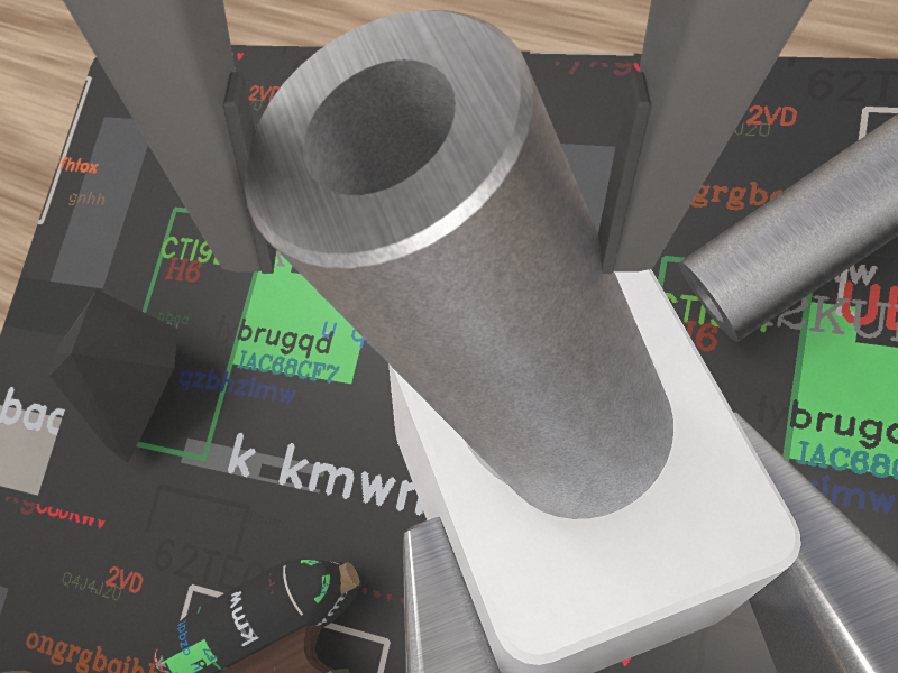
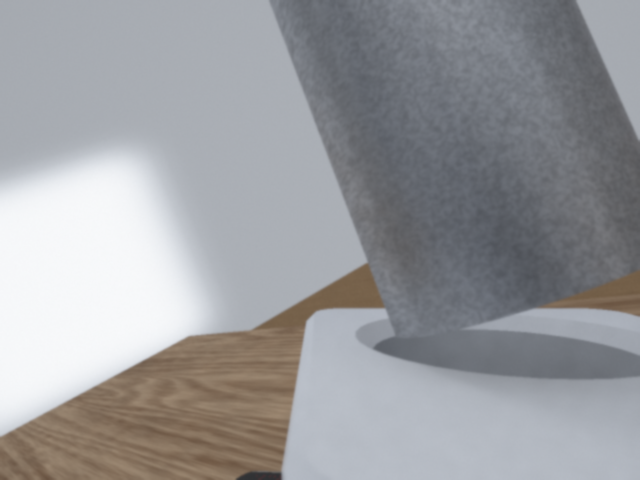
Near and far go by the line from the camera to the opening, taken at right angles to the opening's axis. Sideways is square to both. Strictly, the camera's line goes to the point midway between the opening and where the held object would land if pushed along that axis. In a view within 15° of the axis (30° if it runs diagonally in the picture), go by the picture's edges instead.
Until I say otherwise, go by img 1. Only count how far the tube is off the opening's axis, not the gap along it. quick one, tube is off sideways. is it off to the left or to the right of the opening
to the right

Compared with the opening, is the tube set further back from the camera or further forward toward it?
Further forward

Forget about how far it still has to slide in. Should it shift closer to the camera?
No

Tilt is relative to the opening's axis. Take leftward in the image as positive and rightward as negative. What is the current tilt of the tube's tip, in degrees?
-20°

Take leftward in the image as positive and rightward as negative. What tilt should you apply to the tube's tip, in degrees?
20°

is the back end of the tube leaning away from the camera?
no

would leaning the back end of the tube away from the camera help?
yes

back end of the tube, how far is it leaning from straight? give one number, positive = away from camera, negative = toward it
-8°
